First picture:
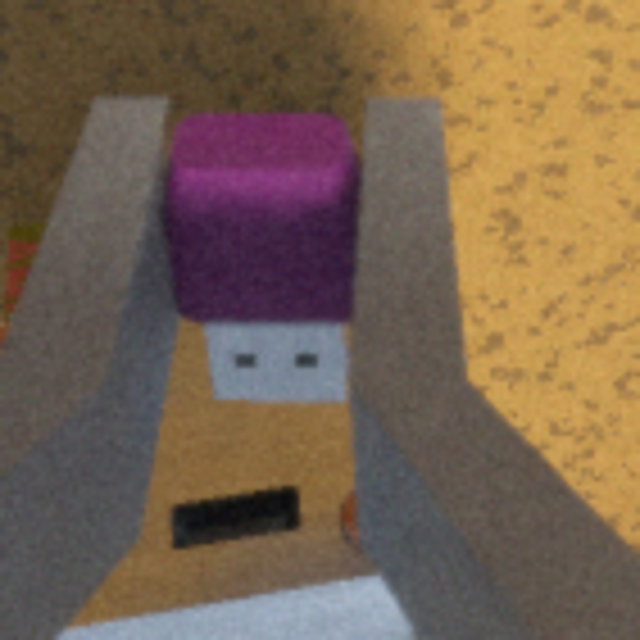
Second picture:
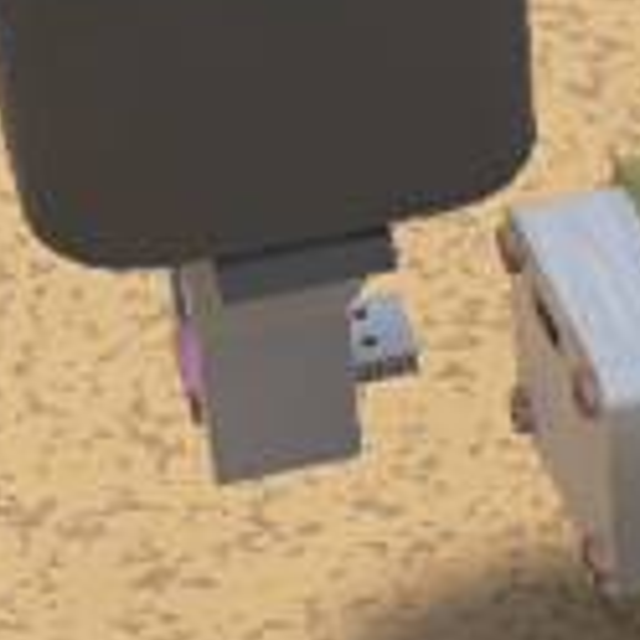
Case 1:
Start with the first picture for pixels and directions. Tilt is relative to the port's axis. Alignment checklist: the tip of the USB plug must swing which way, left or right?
right
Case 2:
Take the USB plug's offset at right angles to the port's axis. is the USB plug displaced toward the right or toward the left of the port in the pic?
toward the right
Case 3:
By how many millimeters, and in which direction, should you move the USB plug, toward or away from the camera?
1 mm toward the camera
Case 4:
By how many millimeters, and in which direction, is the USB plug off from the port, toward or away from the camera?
1 mm away from the camera
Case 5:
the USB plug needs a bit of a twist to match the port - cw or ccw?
ccw
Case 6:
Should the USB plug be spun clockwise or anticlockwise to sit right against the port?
anticlockwise
